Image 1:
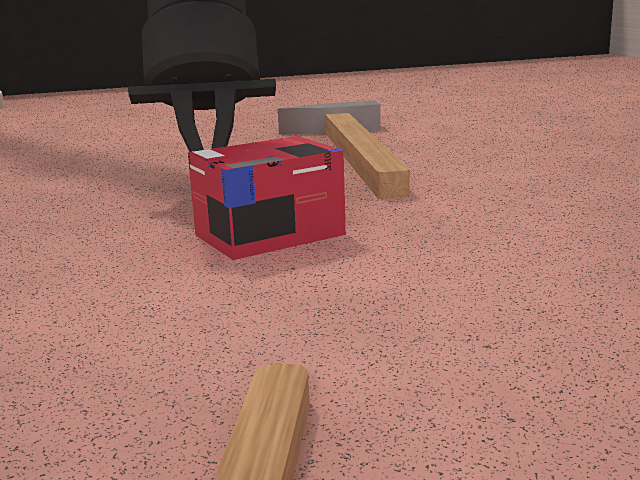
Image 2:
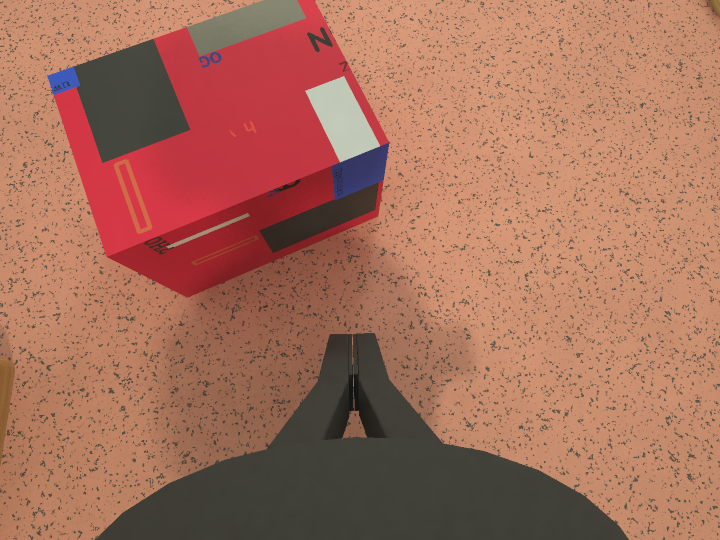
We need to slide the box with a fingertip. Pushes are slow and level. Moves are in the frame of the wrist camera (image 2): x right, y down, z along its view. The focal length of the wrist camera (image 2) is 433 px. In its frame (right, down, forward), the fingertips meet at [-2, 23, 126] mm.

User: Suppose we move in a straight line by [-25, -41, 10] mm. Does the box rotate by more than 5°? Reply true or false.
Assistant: false

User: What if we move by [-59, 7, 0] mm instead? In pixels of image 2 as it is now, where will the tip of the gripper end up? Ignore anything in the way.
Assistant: [150, 374]

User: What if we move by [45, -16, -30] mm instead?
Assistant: [555, 303]

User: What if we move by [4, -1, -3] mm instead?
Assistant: [367, 348]
